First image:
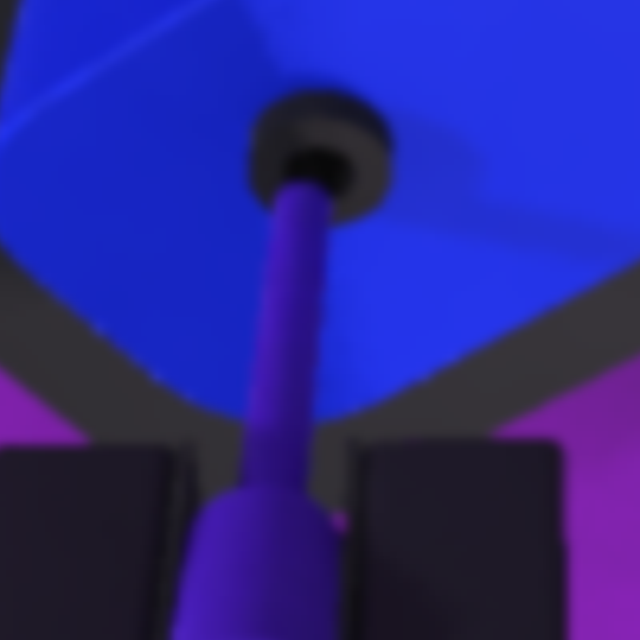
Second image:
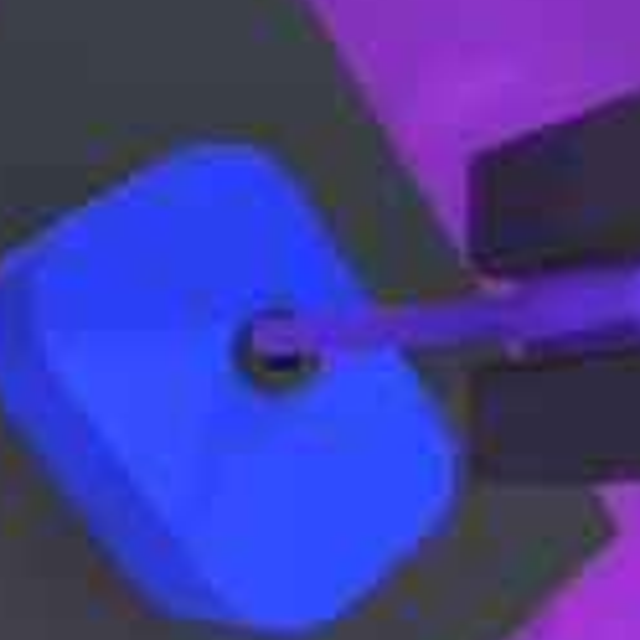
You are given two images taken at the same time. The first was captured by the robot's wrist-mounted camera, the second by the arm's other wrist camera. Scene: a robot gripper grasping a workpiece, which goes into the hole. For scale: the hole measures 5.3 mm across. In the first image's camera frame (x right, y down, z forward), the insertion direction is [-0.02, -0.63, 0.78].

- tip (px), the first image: [303, 208]
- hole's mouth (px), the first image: [319, 174]
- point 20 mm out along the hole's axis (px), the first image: [304, 365]
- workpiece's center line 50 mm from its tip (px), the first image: [260, 598]
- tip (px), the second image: [265, 338]
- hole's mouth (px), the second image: [283, 351]
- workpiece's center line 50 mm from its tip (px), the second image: [576, 312]
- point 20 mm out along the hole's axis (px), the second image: [356, 335]
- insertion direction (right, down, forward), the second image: [-0.54, -0.02, 0.84]
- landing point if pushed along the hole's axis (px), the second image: [263, 339]
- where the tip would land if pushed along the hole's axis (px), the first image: [303, 202]
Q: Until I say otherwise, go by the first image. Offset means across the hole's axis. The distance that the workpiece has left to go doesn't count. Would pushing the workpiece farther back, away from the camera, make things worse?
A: Yes
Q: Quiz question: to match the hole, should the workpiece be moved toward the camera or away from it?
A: Toward it
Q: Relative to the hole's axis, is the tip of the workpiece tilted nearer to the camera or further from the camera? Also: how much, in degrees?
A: further, 15 degrees
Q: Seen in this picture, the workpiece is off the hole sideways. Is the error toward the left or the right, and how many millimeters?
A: Toward the left, 1.0 mm
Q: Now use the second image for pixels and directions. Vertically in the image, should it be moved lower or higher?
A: Lower
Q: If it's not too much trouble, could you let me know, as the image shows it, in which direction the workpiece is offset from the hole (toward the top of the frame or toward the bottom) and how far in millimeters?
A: Toward the top of the frame, 2.0 mm
